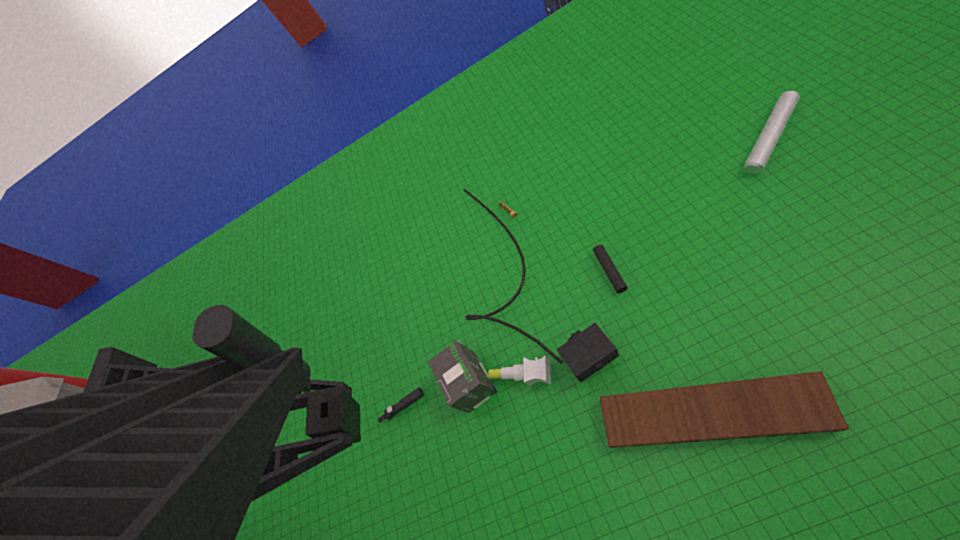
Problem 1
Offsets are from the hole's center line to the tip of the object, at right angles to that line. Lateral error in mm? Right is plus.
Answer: -4.1 mm
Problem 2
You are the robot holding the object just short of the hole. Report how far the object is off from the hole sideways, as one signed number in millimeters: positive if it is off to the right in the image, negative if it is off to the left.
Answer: -4.1 mm
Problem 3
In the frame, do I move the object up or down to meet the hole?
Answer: down
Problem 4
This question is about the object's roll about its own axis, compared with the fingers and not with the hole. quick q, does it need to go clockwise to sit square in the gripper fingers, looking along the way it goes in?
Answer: yes
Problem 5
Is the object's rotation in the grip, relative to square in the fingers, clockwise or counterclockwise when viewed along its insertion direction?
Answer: Counterclockwise
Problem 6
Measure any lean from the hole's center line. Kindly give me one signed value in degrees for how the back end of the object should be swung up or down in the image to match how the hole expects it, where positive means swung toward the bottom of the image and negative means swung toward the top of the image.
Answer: -2°
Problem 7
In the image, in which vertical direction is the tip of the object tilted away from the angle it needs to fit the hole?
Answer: Up
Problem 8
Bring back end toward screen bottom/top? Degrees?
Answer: Toward screen top, 2°
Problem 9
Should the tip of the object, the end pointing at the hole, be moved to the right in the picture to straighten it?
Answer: No
